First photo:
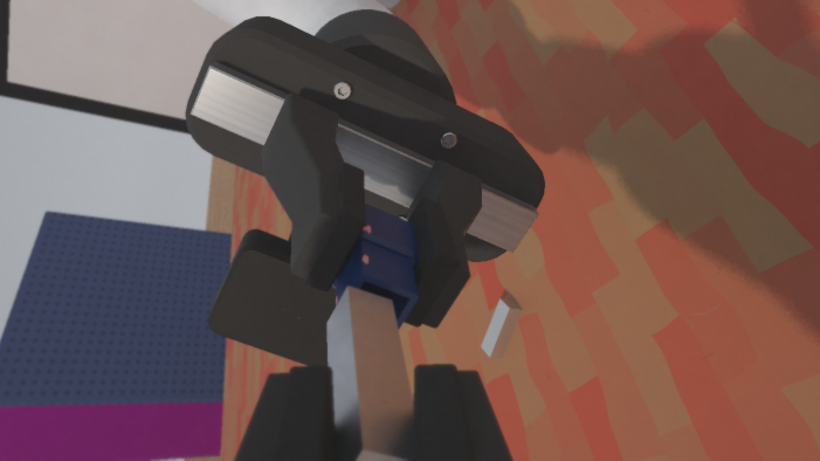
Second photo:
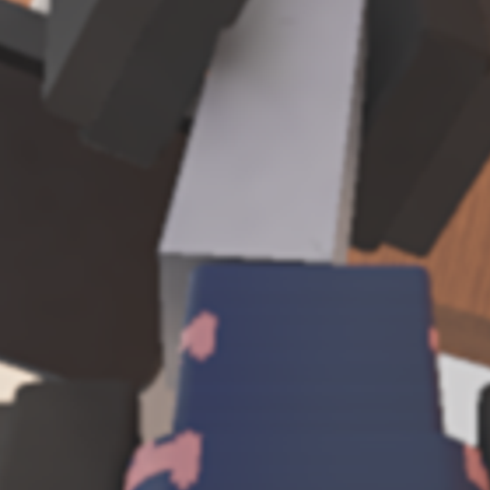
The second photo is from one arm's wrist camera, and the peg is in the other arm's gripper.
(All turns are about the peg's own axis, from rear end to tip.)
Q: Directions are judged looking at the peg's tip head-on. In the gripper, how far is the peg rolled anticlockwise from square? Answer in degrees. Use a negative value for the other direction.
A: +27
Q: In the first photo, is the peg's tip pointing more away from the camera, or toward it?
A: Away
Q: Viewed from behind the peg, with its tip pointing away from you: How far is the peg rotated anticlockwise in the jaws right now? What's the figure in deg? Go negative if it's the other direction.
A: -27
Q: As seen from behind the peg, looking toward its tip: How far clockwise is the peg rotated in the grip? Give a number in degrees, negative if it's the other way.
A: +27
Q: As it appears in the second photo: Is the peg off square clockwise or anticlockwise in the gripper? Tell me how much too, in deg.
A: 27 degrees anticlockwise
